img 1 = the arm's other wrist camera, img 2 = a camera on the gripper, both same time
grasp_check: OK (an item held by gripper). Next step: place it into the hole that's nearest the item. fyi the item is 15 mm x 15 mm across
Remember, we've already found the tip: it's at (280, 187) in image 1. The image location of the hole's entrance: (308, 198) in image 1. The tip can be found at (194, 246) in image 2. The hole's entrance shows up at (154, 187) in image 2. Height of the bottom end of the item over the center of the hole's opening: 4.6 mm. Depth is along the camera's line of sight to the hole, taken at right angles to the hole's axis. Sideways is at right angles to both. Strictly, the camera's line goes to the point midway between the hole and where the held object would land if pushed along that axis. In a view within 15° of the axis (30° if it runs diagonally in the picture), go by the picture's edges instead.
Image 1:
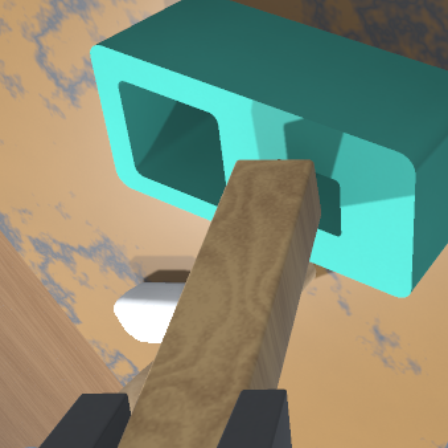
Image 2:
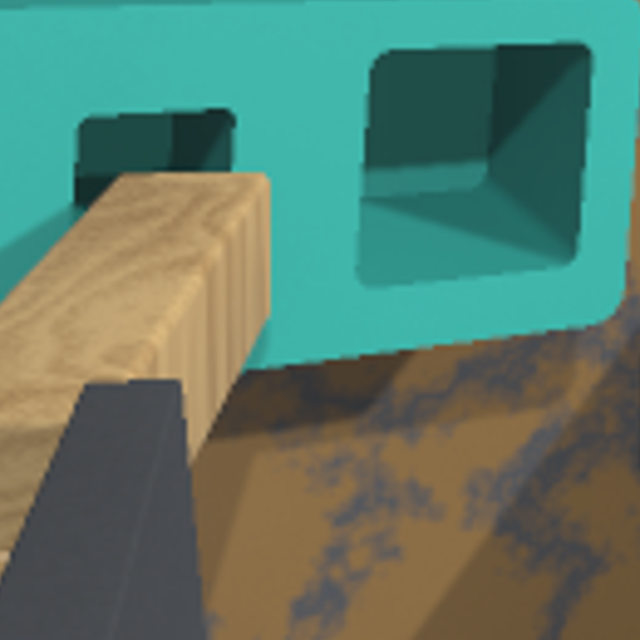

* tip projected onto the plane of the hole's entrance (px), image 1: (294, 175)
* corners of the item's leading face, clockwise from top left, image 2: (115, 172), (270, 170), (272, 318), (118, 321)
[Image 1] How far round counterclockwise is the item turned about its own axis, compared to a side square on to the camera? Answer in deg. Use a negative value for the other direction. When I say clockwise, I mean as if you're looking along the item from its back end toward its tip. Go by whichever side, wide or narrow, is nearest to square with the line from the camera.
21
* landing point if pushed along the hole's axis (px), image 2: (184, 231)
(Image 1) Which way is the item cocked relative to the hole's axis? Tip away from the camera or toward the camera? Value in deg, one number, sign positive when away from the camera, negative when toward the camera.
15
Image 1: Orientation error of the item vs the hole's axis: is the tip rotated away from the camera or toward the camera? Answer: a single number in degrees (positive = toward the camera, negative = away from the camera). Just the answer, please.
-15
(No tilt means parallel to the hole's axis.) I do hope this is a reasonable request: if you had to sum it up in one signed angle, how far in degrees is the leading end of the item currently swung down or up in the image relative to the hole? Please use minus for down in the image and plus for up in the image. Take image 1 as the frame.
+20°
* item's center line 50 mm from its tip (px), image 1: (207, 407)
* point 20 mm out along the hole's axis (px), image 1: (244, 260)
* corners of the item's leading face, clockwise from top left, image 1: (235, 158), (313, 158), (322, 215), (247, 216)
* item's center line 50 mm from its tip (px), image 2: (22, 489)
